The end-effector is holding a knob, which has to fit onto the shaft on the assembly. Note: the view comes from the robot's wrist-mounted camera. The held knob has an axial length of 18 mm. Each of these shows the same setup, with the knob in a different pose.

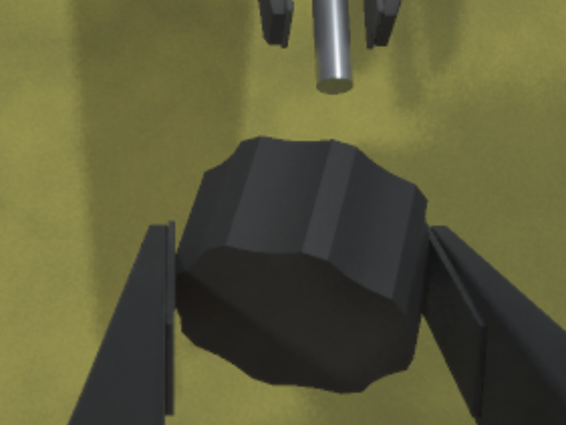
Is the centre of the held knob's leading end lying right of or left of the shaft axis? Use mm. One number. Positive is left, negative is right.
+3.3
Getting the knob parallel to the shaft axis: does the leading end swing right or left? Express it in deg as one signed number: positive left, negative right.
+14.0
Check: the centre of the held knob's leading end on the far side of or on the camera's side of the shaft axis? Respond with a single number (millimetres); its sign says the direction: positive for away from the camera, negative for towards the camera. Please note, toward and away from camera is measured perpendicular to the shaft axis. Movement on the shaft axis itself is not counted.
+0.1
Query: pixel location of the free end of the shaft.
(334, 86)
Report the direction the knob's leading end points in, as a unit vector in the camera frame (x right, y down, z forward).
[0.28, -0.73, 0.63]

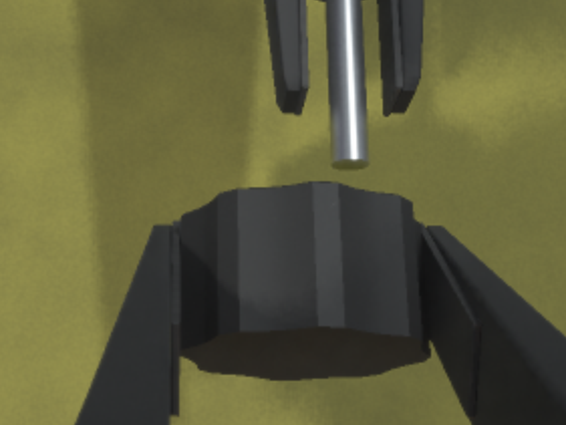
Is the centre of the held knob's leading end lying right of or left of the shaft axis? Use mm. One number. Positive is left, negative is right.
+6.9
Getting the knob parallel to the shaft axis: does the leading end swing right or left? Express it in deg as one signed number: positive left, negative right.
-0.4
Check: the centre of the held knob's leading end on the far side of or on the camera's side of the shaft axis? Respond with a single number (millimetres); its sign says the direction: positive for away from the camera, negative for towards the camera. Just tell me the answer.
-2.5
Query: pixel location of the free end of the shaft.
(350, 164)
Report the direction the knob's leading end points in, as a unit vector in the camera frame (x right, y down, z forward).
[0.00, -0.92, 0.39]

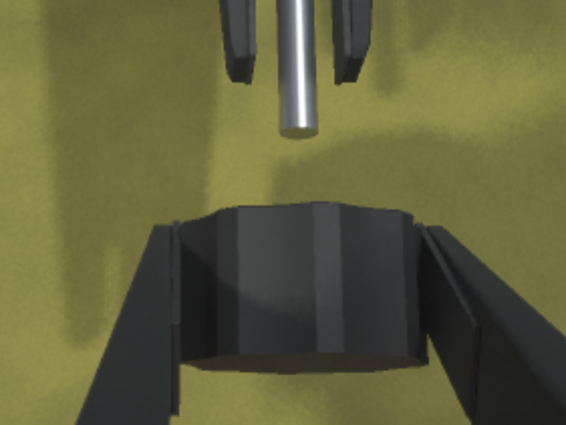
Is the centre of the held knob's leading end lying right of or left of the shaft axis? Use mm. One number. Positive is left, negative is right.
+0.2
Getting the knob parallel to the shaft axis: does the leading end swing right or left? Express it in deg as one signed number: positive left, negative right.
+0.3
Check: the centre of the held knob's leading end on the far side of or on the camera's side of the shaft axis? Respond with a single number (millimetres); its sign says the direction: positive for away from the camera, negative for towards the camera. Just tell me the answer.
+1.7
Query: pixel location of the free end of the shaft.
(298, 133)
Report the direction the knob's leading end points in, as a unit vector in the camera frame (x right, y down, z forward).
[0.00, -0.96, 0.28]

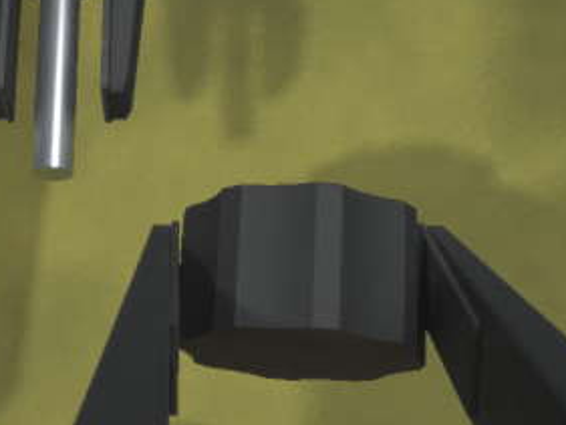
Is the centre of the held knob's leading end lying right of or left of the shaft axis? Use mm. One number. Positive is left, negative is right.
-31.8
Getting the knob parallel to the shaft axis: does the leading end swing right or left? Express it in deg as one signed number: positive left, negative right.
+3.9
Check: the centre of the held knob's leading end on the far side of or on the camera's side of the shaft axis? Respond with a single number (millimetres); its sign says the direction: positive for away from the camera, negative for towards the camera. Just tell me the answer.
+14.6
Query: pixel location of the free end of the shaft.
(52, 173)
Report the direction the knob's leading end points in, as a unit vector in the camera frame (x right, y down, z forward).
[0.07, -0.92, 0.39]

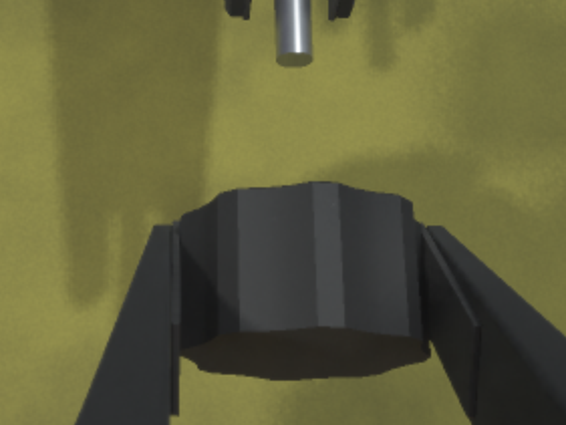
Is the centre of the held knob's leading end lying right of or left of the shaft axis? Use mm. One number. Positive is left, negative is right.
0.0
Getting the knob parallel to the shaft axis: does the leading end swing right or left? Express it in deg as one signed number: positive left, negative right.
0.0
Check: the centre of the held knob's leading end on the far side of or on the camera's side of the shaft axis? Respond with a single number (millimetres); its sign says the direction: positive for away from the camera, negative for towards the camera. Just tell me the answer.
0.0
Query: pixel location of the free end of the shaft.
(294, 60)
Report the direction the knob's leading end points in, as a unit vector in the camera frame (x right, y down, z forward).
[0.00, -0.92, 0.39]

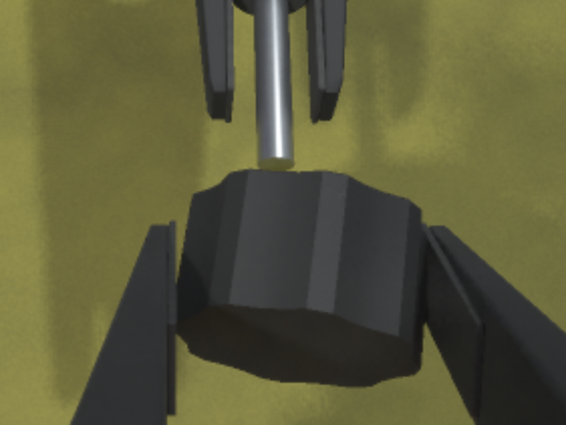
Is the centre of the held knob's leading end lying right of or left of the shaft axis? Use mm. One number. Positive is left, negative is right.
-4.3
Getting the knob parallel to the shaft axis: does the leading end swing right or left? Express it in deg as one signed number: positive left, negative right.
+8.8
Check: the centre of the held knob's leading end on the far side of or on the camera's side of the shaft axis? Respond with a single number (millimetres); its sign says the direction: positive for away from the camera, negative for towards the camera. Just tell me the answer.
-3.8
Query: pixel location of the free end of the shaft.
(275, 164)
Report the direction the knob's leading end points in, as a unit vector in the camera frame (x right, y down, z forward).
[0.16, -0.88, 0.45]

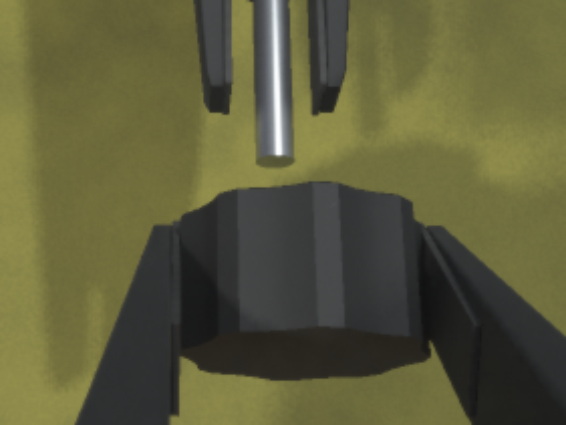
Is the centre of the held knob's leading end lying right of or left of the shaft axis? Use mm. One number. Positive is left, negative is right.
-3.0
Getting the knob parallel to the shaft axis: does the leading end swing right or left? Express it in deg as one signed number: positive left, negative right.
0.0
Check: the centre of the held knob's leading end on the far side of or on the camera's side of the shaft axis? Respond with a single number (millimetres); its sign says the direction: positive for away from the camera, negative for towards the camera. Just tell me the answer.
+1.4
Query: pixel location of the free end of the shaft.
(275, 161)
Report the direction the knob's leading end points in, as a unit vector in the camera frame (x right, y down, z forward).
[0.00, -0.92, 0.39]
